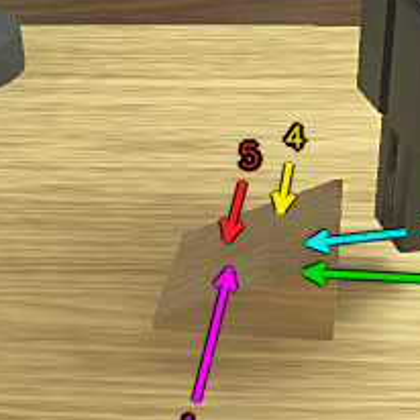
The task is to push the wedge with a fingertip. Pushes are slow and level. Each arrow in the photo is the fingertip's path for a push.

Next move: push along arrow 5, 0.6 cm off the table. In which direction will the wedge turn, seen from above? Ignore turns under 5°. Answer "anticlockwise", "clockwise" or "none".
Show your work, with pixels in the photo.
The push goes from (242, 183) to (227, 238).
In the photo, it goes mostly down.
The center of mass is at (273, 263). Projected to the push's height, it's at (273, 269).
The push's line passes left of the center of mass.
Pushing down, left of the center of mass, turns it counterclockwise.
Answer: anticlockwise
